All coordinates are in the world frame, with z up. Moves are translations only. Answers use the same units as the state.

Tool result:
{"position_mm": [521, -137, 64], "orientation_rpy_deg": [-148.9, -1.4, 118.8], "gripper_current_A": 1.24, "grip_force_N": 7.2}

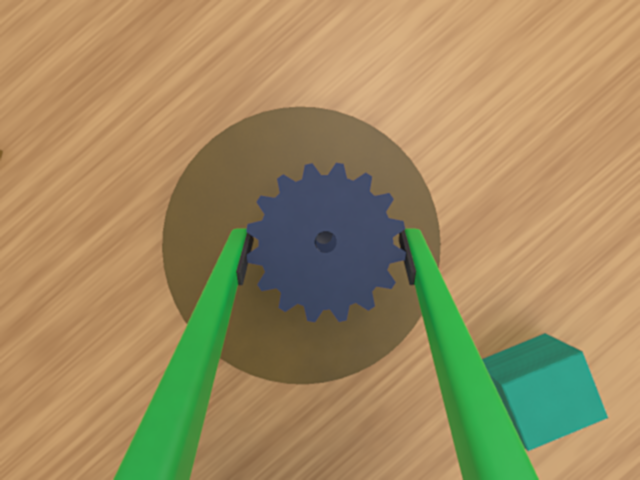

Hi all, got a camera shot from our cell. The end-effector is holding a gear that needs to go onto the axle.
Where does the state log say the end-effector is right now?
[521, -137, 64]
